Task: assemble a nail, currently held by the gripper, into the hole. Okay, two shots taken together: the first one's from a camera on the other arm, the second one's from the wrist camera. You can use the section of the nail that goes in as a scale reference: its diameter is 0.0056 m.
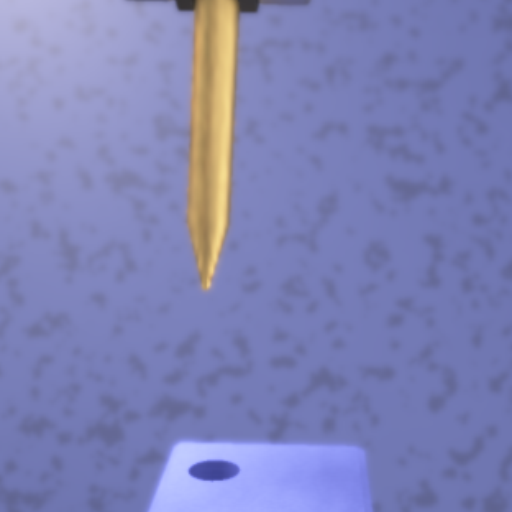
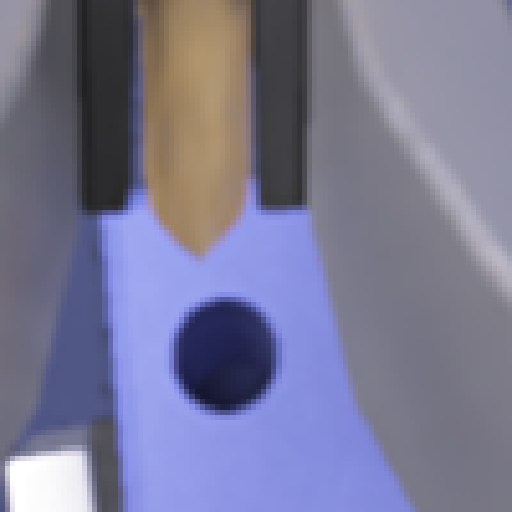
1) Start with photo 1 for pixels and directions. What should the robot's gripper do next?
Swing the nail's rear end 4° to the left and 9° toward the viewer, pivoting on its tip. Move the nail 0.6 mm to the right and 1.1 mm toward the viewer. Then push it straight in.
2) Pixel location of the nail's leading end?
(205, 290)
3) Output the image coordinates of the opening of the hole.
(214, 470)
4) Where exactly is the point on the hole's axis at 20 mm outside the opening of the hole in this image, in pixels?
(211, 330)
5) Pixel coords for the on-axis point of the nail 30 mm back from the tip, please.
(215, 43)
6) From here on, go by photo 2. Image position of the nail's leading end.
(198, 254)
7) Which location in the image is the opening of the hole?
(225, 355)
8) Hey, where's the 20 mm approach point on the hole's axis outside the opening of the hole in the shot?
(215, 289)
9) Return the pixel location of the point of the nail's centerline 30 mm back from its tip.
(195, 17)
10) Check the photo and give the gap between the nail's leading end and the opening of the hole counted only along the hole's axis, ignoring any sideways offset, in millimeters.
25.0 mm
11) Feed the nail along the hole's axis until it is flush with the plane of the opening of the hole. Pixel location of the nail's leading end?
(212, 340)
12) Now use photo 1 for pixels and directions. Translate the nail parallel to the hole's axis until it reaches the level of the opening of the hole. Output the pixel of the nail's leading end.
(209, 467)
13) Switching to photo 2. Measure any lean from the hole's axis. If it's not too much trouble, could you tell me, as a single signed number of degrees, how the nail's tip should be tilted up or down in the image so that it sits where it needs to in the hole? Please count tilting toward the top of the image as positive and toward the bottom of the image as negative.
+10°
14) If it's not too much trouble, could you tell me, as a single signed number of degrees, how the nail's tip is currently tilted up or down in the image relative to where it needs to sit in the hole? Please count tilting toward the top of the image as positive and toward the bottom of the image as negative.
-10°
